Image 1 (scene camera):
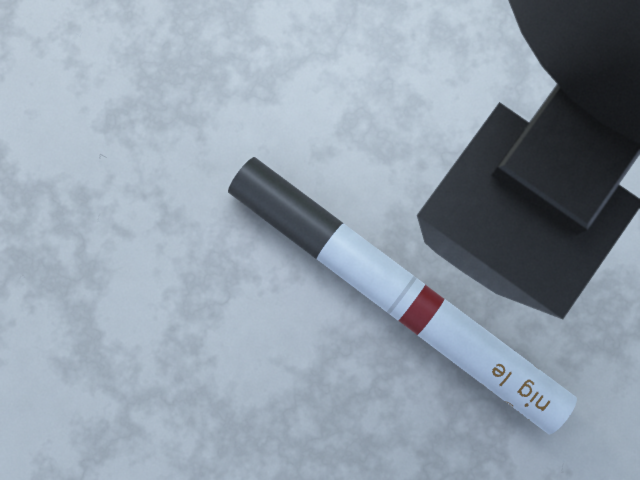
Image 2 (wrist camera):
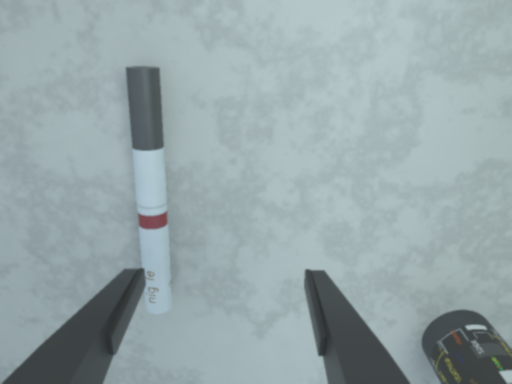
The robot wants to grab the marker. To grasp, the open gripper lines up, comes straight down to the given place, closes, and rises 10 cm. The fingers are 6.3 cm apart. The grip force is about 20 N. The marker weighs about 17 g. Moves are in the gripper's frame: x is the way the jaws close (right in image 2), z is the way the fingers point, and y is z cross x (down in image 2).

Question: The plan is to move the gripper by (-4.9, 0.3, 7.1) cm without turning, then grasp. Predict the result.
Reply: It's held firmly, and lifts cleanly.
